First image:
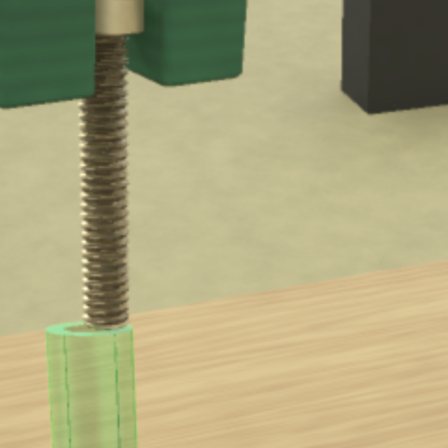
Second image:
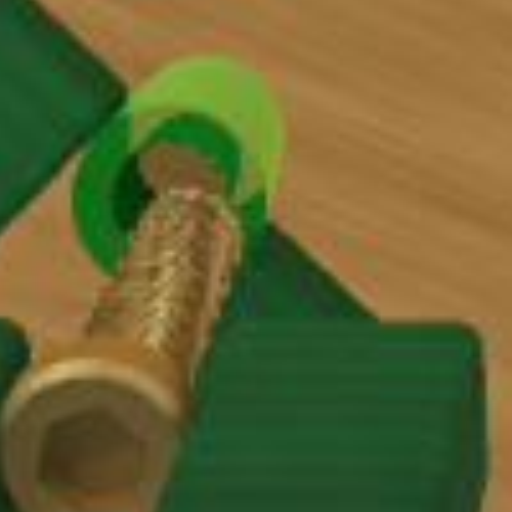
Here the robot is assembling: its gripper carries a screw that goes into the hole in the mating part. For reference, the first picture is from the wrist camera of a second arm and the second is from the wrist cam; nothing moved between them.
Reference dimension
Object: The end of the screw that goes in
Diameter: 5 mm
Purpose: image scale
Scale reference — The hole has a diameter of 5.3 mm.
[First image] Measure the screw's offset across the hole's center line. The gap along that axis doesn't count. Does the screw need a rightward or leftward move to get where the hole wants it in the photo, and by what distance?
Leftward, 1.7 mm

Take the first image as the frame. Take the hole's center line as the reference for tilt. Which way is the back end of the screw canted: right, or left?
It's canted right.

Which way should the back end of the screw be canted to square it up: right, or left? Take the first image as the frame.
It should be canted left.

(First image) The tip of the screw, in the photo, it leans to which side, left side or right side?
left

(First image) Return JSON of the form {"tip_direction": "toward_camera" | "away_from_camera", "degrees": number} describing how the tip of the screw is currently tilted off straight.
{"tip_direction": "away_from_camera", "degrees": 9}

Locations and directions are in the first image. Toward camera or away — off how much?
0.8 mm toward the camera.

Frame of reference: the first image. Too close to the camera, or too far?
Too close.

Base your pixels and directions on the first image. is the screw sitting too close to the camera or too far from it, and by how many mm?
too close to the camera, 0.8 mm
